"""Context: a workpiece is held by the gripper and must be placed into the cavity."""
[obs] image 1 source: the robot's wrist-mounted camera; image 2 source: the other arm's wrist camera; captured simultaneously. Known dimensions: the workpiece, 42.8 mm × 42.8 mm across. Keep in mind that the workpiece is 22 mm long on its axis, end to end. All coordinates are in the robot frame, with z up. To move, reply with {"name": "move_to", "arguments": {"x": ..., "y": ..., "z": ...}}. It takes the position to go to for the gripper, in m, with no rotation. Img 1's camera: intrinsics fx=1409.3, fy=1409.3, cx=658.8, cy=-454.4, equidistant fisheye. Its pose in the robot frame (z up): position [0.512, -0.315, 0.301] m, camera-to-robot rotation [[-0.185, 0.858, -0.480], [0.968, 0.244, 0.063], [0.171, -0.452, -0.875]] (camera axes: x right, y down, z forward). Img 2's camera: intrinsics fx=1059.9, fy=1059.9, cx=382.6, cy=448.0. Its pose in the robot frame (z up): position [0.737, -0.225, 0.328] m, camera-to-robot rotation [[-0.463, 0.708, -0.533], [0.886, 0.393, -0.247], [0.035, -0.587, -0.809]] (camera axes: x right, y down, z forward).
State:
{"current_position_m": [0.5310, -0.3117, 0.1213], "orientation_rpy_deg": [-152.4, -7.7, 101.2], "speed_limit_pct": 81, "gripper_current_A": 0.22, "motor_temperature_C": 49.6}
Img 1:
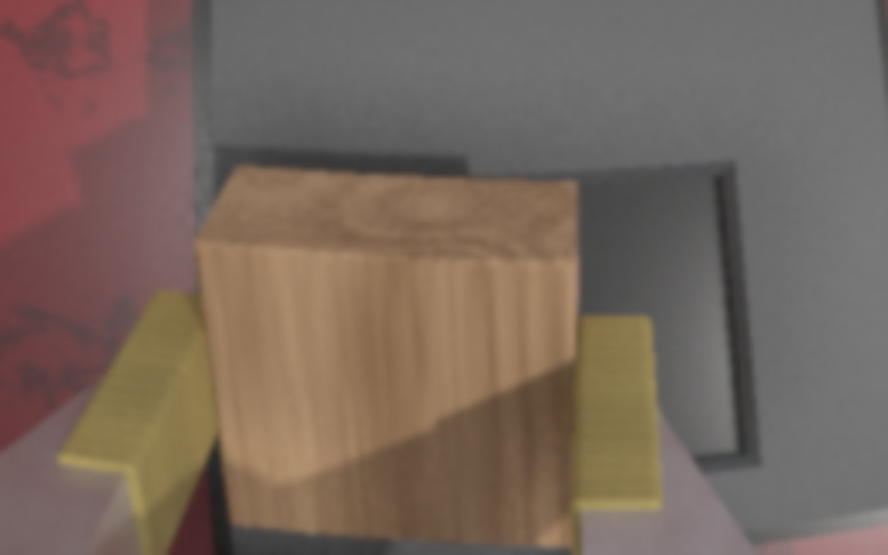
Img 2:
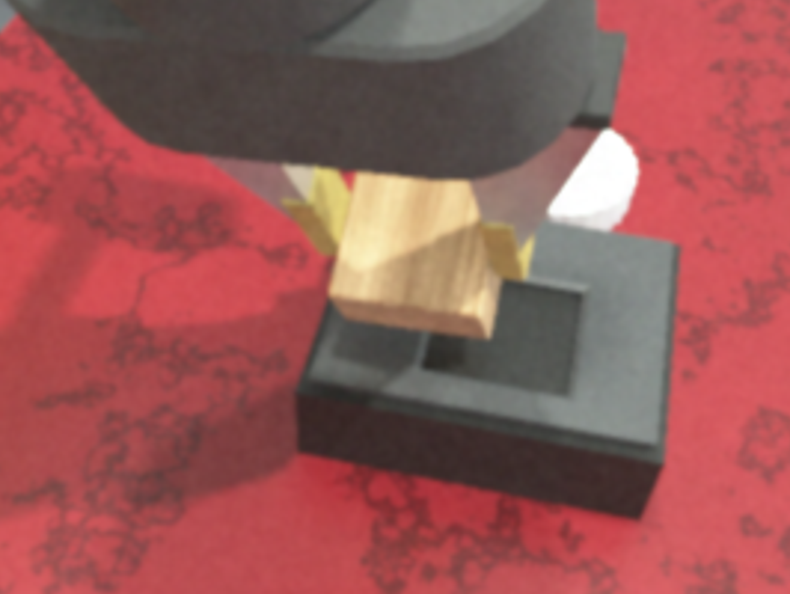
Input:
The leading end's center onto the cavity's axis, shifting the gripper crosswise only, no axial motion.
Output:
{"name": "move_to", "arguments": {"x": 0.5288, "y": -0.2868, "z": 0.1213}}
